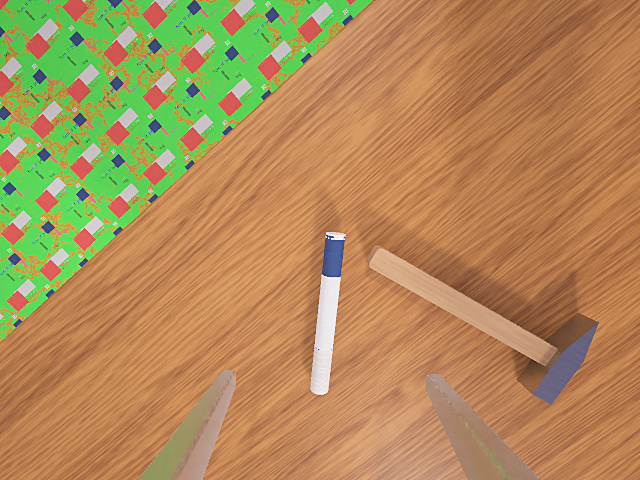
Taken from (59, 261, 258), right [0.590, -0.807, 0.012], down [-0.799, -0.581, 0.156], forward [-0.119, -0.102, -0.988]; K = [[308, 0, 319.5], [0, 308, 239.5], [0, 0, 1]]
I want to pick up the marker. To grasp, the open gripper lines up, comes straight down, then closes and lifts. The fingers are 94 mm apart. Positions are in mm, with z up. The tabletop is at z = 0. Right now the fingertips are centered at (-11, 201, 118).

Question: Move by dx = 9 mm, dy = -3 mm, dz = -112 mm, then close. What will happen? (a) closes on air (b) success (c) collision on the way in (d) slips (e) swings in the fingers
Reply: b
